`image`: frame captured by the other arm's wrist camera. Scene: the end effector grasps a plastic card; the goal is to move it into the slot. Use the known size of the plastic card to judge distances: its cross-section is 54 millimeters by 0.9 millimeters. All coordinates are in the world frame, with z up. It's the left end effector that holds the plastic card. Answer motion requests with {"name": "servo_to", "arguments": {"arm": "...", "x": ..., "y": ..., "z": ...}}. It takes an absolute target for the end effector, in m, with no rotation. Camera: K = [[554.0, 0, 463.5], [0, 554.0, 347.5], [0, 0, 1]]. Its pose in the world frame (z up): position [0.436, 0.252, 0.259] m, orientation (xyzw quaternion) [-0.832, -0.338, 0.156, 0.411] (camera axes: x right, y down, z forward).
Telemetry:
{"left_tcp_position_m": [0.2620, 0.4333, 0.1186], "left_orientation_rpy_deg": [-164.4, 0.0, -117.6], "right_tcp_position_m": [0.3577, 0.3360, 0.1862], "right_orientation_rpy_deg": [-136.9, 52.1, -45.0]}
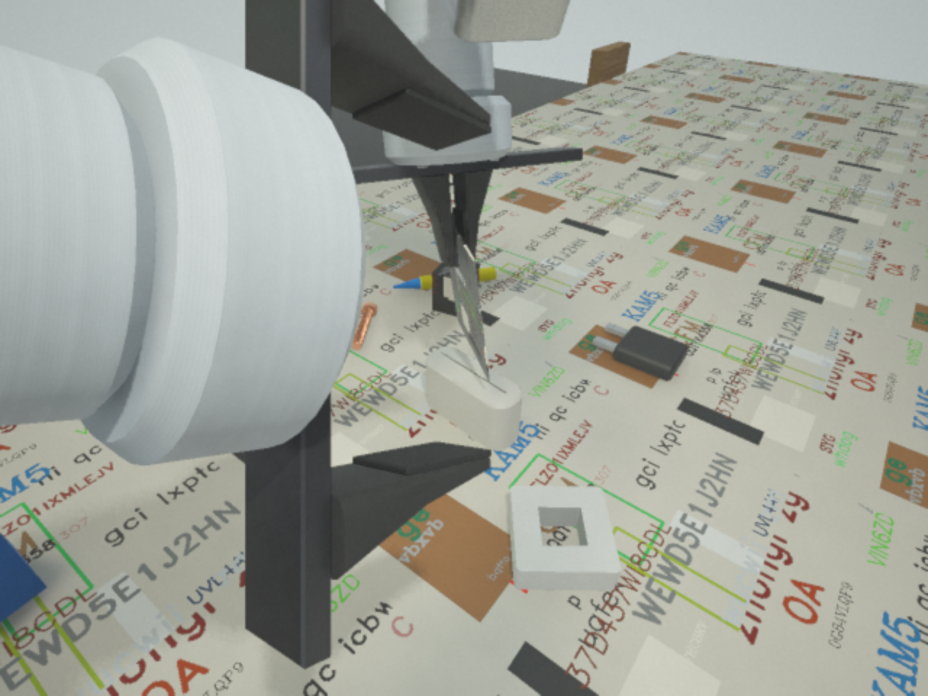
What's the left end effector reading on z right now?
0.1186
